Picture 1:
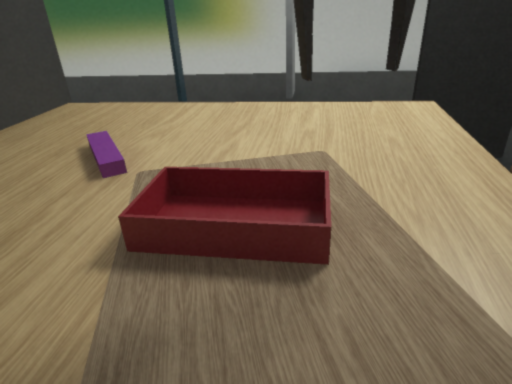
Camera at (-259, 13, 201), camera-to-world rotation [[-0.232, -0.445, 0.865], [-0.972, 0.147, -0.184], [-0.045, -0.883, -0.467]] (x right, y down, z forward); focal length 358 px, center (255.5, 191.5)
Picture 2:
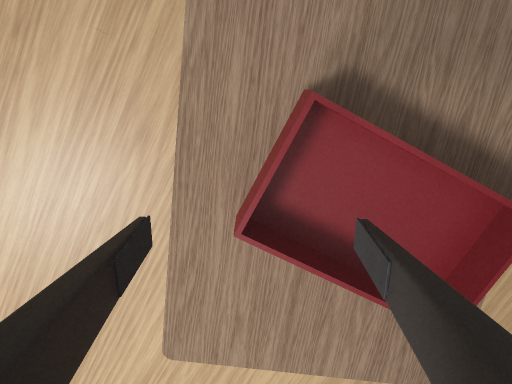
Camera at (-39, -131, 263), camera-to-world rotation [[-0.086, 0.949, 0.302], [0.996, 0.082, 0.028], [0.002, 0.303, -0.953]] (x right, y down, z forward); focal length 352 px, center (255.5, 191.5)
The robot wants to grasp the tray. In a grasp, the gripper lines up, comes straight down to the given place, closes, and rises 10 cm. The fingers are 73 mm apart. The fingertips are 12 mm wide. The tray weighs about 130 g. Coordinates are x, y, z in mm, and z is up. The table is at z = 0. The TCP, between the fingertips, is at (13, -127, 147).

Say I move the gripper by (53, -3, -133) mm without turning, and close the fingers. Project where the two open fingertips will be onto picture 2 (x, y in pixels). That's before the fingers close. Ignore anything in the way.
(196, 222) and (292, 224)

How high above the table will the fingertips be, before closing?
14 mm

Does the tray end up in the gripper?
Yes
